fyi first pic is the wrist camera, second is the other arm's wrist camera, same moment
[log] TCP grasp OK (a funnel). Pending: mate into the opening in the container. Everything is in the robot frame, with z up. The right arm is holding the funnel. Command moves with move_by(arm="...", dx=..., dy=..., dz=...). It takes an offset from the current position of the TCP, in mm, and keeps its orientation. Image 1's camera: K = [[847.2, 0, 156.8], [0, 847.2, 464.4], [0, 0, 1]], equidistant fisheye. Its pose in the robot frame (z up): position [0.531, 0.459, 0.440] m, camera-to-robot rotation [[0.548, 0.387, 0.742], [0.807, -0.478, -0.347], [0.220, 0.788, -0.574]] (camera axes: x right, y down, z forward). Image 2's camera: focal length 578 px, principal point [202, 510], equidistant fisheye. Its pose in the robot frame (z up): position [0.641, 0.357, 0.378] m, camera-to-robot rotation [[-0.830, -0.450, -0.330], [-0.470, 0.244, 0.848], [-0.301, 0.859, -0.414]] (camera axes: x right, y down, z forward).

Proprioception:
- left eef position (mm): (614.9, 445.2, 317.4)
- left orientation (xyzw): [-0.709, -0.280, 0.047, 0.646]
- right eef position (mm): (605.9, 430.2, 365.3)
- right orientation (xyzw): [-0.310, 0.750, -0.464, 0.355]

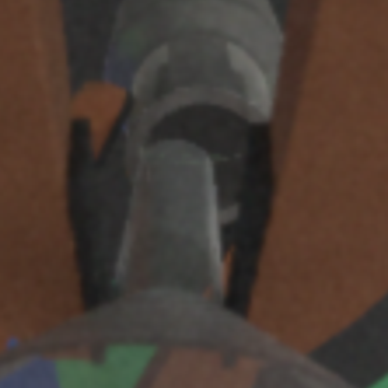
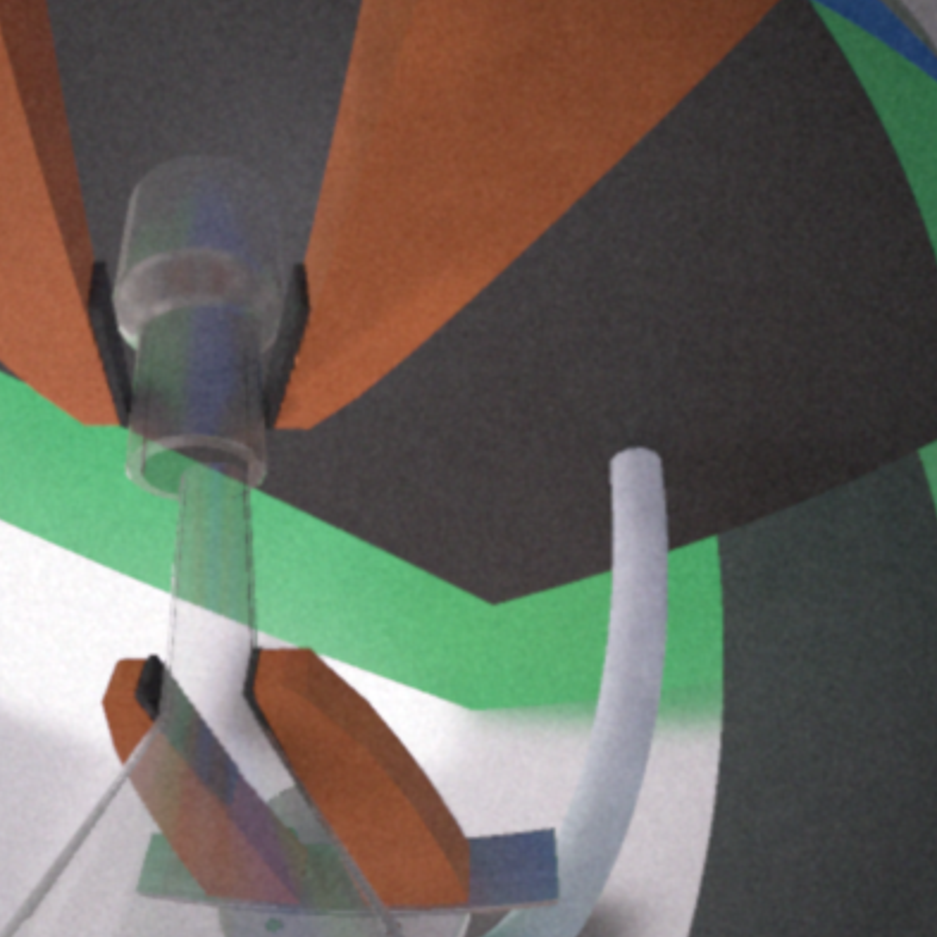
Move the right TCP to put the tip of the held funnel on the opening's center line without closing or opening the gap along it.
move_by(arm="right", dx=1.6, dy=4.1, dz=0.9)
